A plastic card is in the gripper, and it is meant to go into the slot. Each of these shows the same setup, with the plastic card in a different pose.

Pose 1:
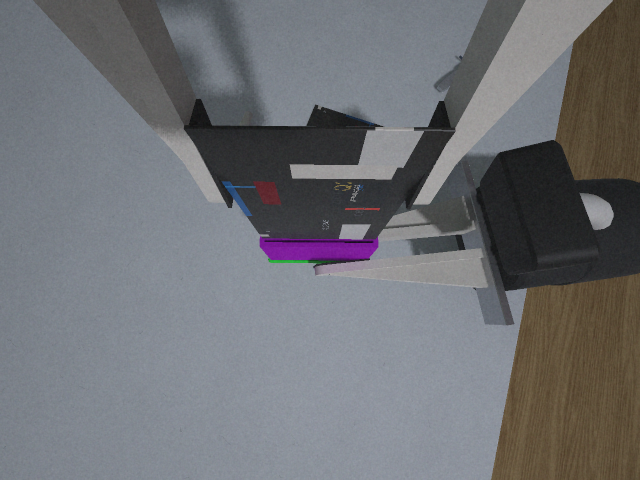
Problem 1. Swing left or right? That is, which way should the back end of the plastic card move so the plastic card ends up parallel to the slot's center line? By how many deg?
0°
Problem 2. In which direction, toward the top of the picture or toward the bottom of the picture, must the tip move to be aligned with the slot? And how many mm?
0.0 mm
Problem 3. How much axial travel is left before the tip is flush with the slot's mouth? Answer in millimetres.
Unclear when looking along the axis: roughly 3 to 19 mm. A side view would help.

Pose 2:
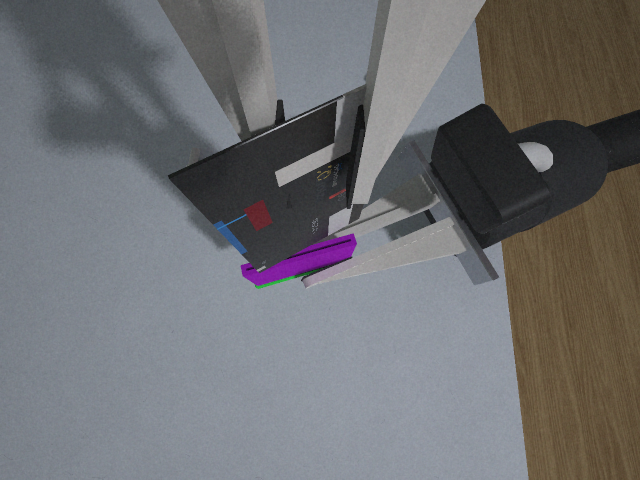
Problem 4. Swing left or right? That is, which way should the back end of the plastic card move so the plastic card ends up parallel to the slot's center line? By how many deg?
0°
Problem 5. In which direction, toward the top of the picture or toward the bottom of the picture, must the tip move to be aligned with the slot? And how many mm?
Down, 2.7 mm
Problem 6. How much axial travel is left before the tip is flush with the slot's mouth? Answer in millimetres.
Unclear when looking along the axis: roughly 6 to 22 mm. A side view would help.

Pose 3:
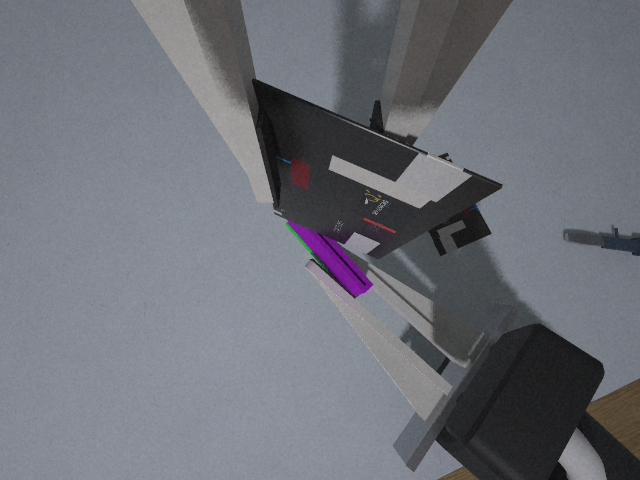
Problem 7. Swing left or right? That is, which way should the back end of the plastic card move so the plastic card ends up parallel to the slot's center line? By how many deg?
Left, 3°
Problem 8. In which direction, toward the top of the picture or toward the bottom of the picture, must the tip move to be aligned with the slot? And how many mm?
Down, 2.4 mm
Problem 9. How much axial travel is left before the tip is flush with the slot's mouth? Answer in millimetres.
Unclear when looking along the axis: roughly 0 to 16 mm. A side view would help.

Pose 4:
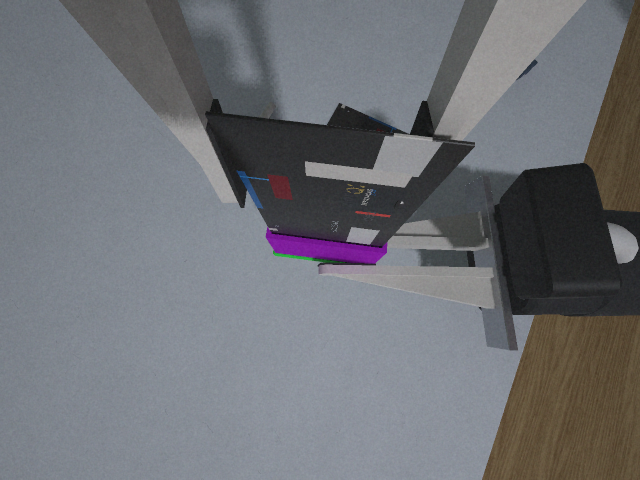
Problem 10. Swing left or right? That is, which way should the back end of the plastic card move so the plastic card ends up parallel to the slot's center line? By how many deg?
0°
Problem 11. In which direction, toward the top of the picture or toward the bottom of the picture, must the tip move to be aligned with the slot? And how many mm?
Down, 0.1 mm
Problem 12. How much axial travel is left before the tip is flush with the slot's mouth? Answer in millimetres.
Unclear when looking along the axis: roughly 0 to 15 mm. A side view would help.

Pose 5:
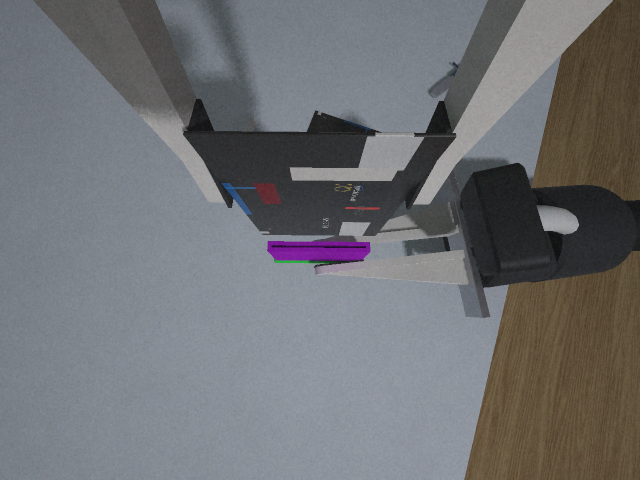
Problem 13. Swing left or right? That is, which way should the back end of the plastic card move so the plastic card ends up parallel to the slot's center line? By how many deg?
0°
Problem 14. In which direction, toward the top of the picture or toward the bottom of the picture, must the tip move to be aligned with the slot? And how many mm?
Down, 0.1 mm
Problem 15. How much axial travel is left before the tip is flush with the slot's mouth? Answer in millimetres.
Unclear when looking along the axis: roughly 26 to 44 mm. A side view would help.

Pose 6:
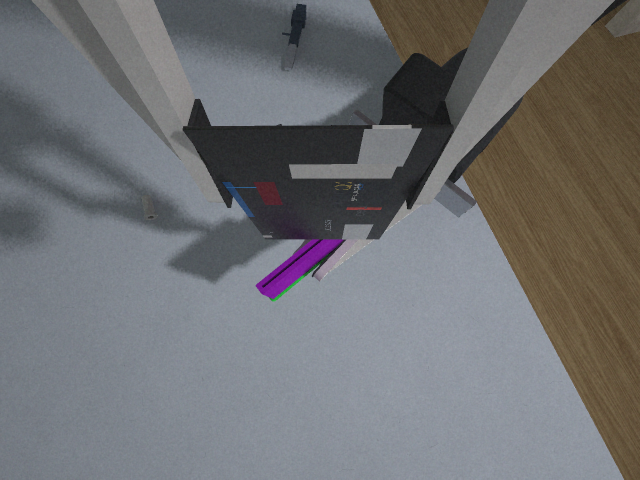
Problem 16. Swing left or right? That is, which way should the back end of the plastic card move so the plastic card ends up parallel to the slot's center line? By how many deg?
Right, 1°
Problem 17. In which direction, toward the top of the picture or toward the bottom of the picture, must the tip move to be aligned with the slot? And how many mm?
Down, 4.3 mm
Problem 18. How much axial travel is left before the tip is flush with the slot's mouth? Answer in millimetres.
Unclear when looking along the axis: roughly 8 to 24 mm. A side view would help.

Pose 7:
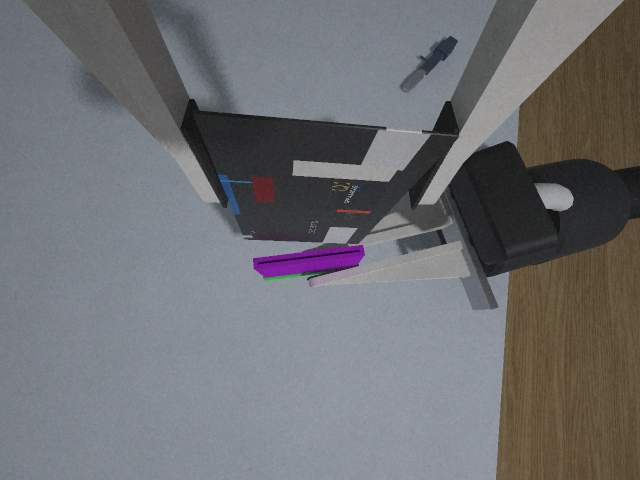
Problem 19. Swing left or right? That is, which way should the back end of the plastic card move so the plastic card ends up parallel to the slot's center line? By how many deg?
Left, 7°
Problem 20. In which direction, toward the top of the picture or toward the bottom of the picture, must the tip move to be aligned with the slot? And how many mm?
Down, 4.1 mm
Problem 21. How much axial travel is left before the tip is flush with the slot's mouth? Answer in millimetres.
Unclear when looking along the axis: roughly 15 to 32 mm. A side view would help.

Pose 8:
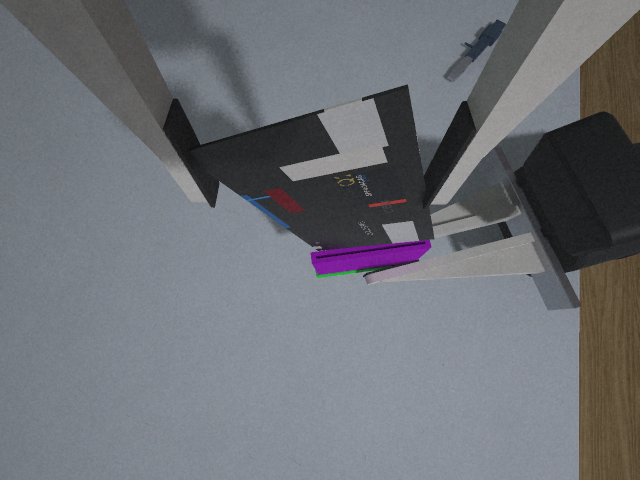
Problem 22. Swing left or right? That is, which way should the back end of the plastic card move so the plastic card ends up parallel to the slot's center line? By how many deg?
Right, 18°
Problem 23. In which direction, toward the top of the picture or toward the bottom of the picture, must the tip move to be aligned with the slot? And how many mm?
0.0 mm
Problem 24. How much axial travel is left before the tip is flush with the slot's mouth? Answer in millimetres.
Unclear when looking along the axis: roughly 8 to 23 mm. A side view would help.
